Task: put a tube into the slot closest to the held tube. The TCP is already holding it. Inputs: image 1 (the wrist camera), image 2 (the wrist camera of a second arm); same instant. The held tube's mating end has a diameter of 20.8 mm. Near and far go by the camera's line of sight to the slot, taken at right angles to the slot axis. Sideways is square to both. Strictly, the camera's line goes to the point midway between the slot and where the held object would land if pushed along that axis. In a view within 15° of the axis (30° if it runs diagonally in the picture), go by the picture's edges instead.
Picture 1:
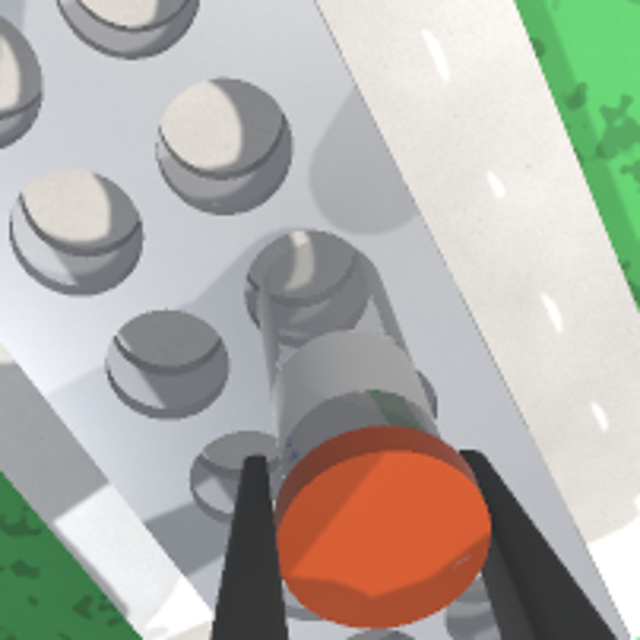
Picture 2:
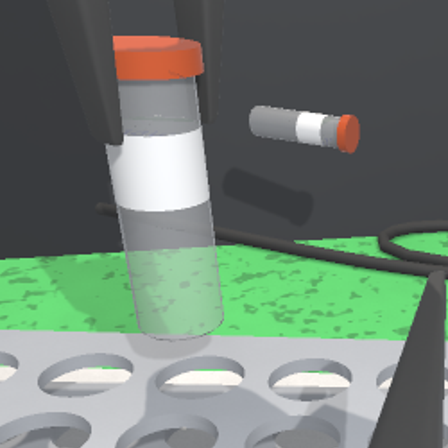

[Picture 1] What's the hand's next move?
Move the tube 2 mm left and 5 mm to the far side. Then push it straight in.
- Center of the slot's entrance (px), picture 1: (307, 291)
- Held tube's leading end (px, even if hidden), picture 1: (320, 299)
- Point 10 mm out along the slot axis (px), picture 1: (313, 315)
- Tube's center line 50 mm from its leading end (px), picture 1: (360, 454)
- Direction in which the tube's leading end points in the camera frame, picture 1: [-0.08, -0.56, 0.82]
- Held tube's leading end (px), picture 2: (182, 324)
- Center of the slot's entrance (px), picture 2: (200, 376)
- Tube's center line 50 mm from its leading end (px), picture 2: (154, 135)
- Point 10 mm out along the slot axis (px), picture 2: (196, 344)
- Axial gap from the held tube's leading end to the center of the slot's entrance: 14 mm
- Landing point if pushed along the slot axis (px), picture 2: (188, 370)
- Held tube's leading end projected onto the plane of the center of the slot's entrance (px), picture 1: (312, 264)

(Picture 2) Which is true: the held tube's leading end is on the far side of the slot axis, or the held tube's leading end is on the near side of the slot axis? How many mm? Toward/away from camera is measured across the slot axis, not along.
Far side, 4 mm

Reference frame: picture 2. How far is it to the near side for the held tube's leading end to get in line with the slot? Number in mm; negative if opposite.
4

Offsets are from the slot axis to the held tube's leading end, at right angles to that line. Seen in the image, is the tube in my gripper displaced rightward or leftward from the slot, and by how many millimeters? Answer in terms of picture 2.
Leftward, 3 mm
